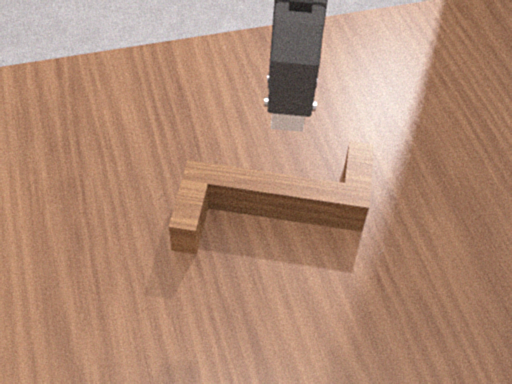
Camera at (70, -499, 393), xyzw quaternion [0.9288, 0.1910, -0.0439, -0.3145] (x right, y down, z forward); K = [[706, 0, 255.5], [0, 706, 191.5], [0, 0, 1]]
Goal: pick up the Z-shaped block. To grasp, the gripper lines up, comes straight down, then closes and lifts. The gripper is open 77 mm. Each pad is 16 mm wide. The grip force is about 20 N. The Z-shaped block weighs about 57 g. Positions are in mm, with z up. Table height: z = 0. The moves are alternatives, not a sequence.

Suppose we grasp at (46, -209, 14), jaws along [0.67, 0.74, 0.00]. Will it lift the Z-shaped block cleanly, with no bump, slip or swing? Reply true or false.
false

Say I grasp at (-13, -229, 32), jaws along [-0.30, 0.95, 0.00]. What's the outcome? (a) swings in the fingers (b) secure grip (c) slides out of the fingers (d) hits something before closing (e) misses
e

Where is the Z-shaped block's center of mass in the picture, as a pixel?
(275, 196)

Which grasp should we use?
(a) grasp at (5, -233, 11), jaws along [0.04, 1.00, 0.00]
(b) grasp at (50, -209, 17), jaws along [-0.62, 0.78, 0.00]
(a)

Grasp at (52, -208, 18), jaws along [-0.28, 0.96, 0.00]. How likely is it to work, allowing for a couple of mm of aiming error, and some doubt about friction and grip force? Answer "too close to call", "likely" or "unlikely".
unlikely

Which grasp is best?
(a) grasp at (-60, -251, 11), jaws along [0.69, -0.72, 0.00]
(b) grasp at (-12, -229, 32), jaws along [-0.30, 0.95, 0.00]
(a)

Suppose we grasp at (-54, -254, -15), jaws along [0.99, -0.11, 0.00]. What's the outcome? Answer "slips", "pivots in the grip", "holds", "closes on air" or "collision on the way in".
collision on the way in
